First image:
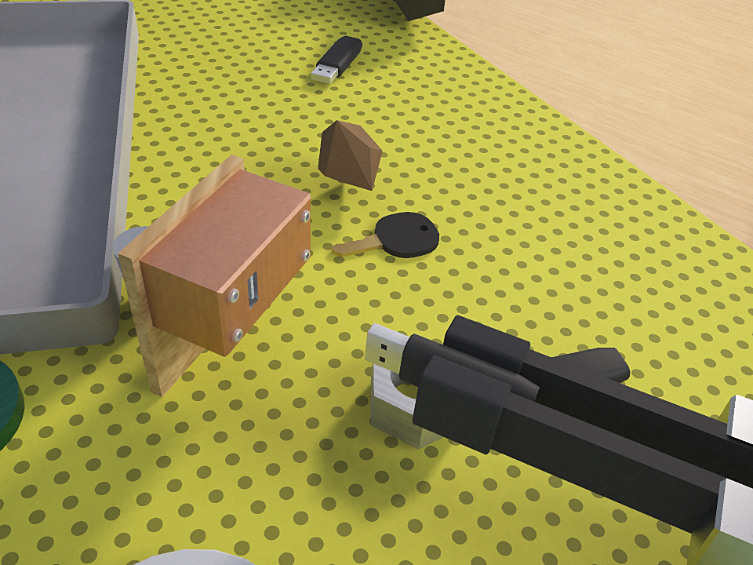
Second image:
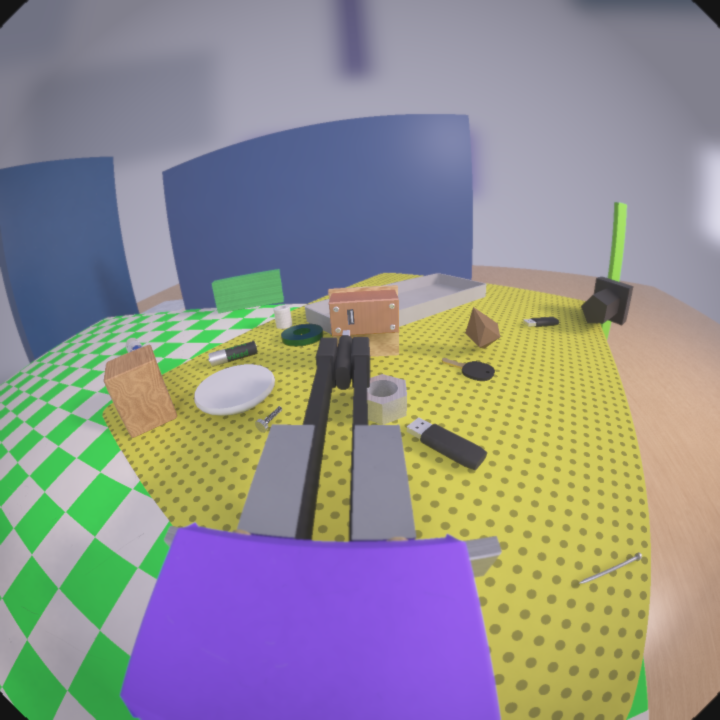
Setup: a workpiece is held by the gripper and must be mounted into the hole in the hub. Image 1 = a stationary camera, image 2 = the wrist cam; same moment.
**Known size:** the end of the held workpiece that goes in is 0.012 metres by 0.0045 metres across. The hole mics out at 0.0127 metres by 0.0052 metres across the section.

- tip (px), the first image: (368, 341)
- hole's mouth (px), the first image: (253, 290)
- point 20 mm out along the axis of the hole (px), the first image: (309, 312)
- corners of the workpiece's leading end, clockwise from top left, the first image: (373, 322), (370, 350), (363, 360), (367, 331)
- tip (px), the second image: (346, 338)
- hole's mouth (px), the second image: (350, 317)
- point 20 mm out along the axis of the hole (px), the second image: (349, 326)
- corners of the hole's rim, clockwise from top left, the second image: (346, 309), (353, 309), (354, 324), (348, 324)
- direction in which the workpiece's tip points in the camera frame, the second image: [0.00, -0.47, 0.88]
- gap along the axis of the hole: 40.8 mm
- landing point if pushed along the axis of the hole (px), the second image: (348, 317)
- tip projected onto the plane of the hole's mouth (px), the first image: (250, 293)
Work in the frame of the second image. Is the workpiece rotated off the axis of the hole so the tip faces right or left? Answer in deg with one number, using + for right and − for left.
0
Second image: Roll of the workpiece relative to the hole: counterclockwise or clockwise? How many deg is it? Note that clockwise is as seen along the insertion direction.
clockwise, 3 degrees
